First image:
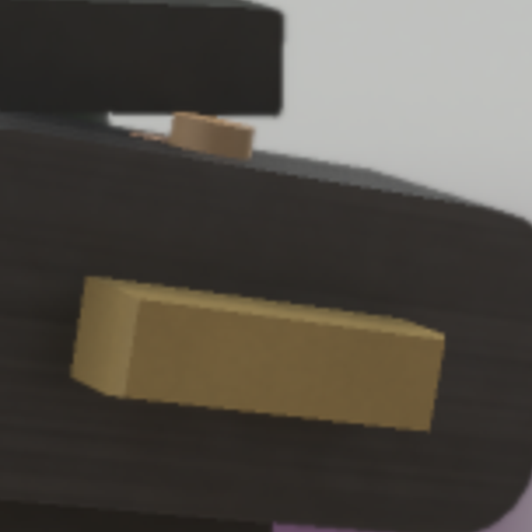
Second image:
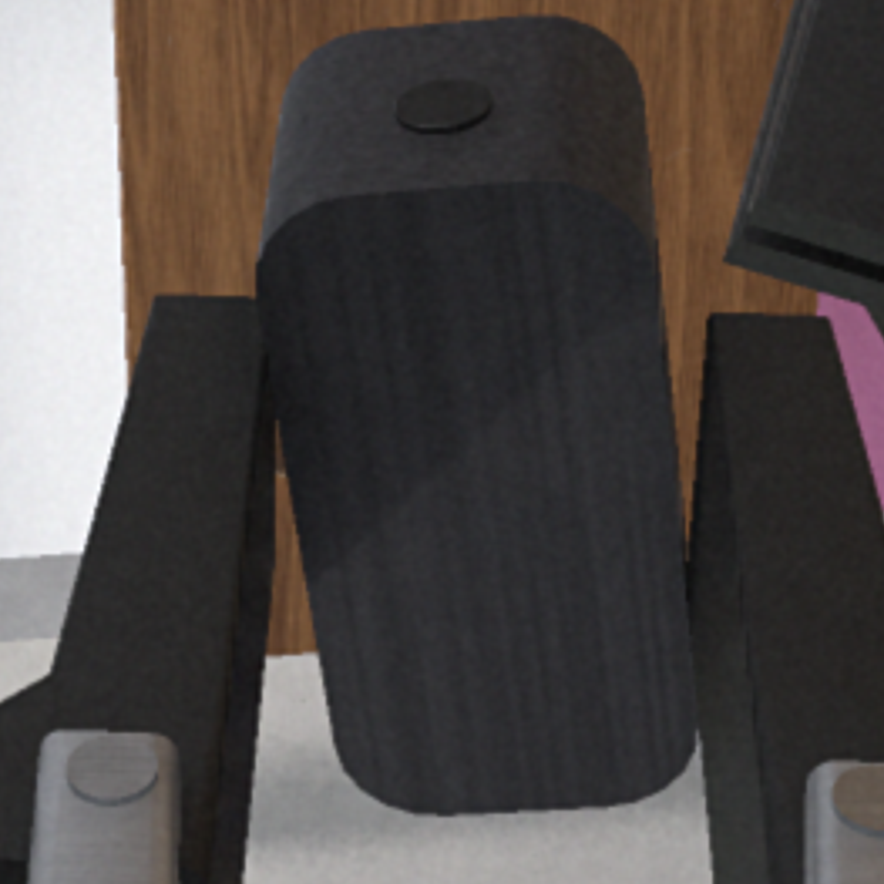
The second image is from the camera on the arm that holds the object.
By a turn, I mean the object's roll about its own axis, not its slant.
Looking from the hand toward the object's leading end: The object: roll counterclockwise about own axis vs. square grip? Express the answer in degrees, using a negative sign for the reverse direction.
8
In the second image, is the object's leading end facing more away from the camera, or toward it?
Away
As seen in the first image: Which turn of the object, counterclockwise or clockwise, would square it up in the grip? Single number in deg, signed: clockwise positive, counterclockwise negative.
-8
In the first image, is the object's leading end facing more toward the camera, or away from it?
Toward
